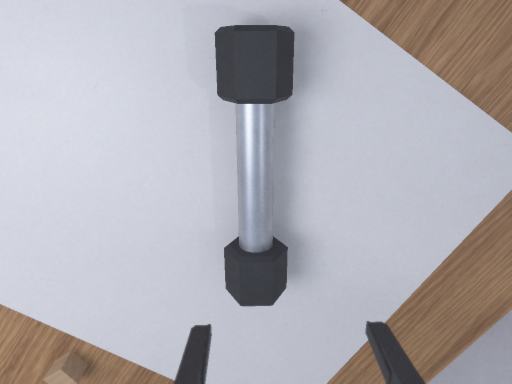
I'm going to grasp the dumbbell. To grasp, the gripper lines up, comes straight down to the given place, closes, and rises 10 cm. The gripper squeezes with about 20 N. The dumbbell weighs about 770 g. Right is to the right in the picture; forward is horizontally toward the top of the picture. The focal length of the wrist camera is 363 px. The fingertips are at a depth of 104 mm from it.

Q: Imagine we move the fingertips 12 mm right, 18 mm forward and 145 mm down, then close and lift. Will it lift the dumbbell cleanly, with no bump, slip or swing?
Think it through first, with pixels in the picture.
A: Open fingertips: (251, 144) and (320, 143)
Their height above the table: 20 mm
Way in: a finger hits the dumbbell at (251, 151).
Answer: No.

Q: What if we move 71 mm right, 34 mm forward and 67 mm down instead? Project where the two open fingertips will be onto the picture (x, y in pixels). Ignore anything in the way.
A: (390, 151) and (492, 149)

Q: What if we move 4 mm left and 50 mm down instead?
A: (212, 241) and (319, 240)
